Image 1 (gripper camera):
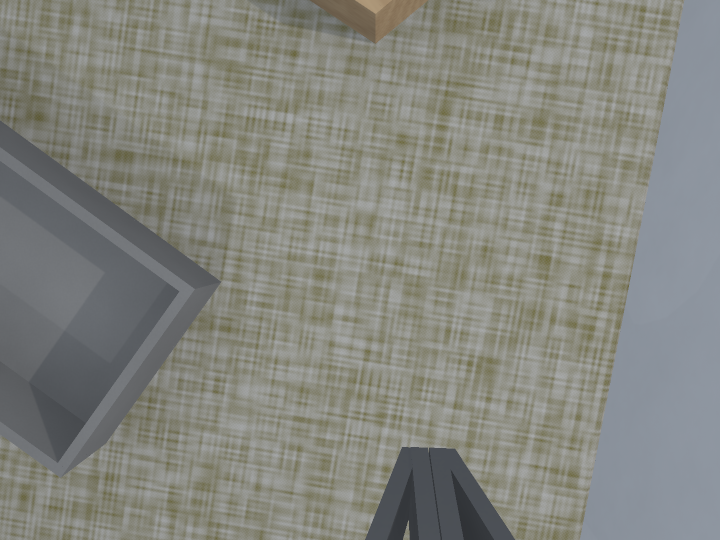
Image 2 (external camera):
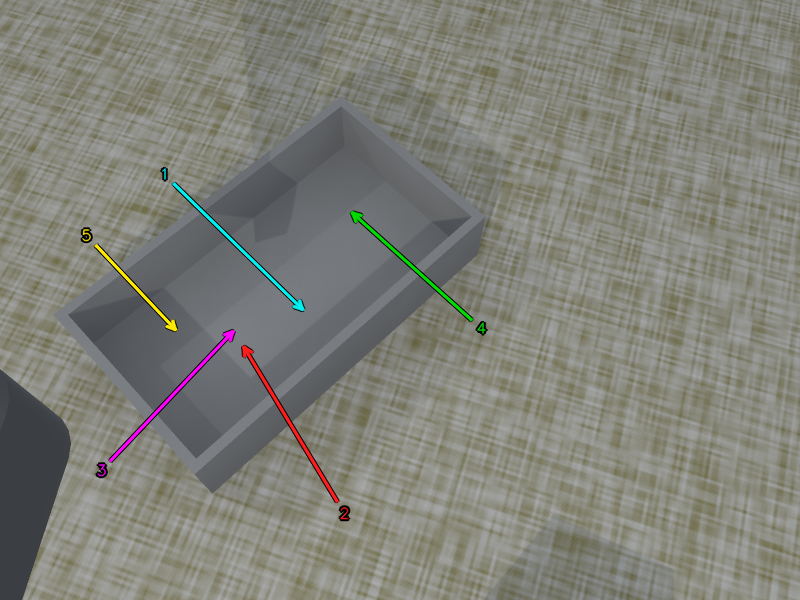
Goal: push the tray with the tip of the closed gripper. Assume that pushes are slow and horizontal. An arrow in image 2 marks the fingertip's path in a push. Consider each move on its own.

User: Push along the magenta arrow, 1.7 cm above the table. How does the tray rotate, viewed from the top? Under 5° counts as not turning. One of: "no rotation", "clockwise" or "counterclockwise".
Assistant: no rotation

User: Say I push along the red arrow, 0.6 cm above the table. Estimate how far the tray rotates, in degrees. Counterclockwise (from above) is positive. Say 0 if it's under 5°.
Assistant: -29
